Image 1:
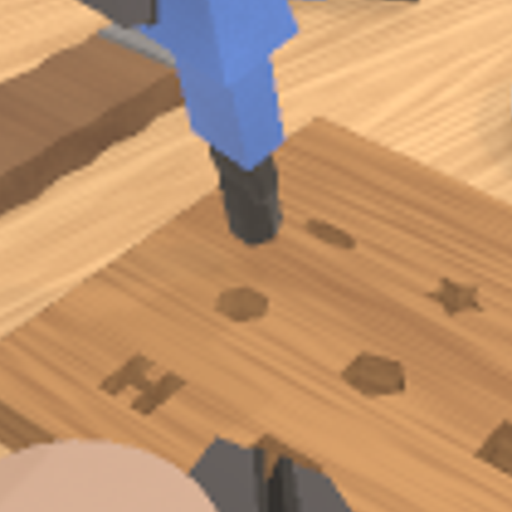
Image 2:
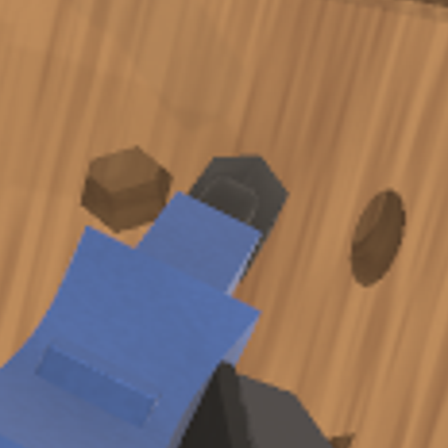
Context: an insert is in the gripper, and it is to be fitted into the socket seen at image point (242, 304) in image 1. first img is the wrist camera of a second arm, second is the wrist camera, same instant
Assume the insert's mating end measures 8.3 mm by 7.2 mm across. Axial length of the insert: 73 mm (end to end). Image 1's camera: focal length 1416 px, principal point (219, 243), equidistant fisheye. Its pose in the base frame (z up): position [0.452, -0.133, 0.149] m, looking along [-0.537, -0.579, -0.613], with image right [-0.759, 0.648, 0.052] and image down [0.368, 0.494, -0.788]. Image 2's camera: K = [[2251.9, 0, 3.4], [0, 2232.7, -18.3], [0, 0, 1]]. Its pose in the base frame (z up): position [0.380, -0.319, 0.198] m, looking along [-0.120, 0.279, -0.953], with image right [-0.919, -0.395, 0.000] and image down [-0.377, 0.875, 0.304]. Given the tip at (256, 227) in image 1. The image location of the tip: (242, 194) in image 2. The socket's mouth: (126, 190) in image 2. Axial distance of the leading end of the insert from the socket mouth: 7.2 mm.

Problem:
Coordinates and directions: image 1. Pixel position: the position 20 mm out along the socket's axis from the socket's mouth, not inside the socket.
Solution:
(251, 197)
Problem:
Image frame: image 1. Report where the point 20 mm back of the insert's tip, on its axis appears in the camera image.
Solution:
(238, 139)
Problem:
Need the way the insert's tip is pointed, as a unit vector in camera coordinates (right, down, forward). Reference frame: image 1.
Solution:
[0.15, 0.61, 0.77]
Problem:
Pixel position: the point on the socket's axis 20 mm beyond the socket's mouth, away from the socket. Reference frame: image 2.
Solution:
(139, 285)
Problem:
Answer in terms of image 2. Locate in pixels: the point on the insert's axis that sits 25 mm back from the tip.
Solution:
(177, 293)
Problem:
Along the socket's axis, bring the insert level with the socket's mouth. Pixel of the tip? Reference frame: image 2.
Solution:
(234, 162)
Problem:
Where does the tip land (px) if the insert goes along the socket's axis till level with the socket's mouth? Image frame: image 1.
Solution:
(253, 263)
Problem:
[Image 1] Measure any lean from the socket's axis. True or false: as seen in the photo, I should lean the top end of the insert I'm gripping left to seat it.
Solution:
False
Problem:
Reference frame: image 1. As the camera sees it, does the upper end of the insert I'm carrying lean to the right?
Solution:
No
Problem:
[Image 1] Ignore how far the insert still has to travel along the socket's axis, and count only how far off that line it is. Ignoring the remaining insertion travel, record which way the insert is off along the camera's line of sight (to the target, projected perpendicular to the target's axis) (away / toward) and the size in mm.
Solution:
Away, 9.9 mm
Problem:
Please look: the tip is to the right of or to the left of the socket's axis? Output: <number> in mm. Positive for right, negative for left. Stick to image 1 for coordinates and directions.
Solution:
1.2
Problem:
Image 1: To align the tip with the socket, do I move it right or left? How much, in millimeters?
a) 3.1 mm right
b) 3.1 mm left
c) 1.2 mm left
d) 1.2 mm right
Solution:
c
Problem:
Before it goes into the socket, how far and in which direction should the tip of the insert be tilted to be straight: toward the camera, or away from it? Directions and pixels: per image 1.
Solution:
15° toward the camera
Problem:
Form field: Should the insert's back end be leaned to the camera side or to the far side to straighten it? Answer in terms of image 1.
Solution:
The back end should be leaned 15° to the far side.
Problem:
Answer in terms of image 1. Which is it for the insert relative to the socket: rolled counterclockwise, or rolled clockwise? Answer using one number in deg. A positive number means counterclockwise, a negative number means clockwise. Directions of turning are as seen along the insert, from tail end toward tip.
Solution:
-9
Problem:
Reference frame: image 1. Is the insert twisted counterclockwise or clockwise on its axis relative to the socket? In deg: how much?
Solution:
9 degrees clockwise
